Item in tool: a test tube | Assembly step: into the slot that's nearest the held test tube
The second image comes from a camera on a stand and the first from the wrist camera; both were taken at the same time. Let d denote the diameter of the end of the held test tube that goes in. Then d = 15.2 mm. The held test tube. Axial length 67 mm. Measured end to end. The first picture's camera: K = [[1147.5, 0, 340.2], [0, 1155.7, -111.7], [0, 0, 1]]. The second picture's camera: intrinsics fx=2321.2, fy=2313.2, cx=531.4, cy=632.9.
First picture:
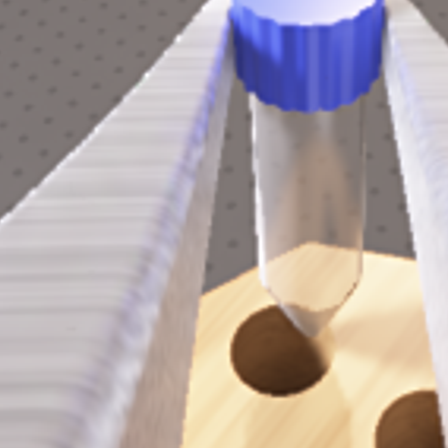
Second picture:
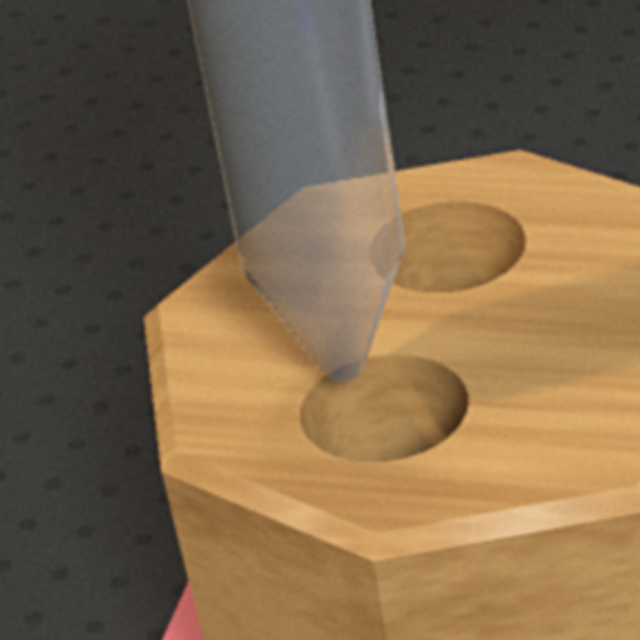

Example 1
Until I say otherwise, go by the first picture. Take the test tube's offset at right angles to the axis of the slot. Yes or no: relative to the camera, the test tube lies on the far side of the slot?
Yes
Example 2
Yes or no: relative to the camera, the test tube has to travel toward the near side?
Yes
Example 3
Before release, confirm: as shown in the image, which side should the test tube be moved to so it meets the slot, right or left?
Left
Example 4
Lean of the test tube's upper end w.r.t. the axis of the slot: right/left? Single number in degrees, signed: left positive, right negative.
-1
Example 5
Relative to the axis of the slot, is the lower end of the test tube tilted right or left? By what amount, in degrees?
left, 1 degree
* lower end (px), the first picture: (312, 326)
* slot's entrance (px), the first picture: (282, 348)
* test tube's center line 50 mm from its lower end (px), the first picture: (308, 81)
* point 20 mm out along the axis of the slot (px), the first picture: (276, 260)
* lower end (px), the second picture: (343, 370)
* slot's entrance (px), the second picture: (384, 407)
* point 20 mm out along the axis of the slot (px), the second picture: (357, 234)
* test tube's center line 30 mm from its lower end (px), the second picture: (295, 95)
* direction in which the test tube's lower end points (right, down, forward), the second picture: [0.08, 0.72, 0.69]
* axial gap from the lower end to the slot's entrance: 2.2 mm
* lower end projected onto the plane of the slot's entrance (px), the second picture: (346, 388)
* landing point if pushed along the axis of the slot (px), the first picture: (312, 335)
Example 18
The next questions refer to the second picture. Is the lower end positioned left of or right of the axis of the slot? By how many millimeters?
left, 3.3 mm
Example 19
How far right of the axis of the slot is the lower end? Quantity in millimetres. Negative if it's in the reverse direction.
-3.3
